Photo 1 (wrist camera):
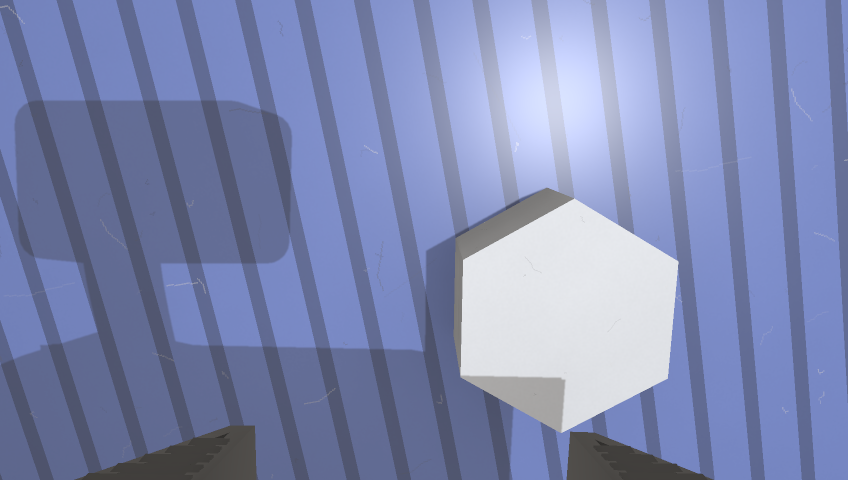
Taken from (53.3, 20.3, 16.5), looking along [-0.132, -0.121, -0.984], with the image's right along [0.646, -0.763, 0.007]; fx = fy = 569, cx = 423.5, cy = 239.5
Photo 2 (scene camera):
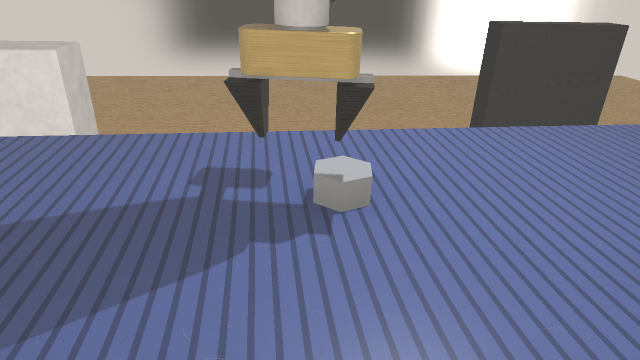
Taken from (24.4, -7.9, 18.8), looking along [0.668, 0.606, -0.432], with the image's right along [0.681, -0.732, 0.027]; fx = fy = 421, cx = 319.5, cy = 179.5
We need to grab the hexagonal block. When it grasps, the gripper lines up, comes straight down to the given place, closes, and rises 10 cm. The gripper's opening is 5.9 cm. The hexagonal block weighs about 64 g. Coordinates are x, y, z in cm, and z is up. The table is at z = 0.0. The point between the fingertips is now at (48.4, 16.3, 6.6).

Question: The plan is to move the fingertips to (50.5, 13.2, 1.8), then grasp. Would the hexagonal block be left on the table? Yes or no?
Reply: No
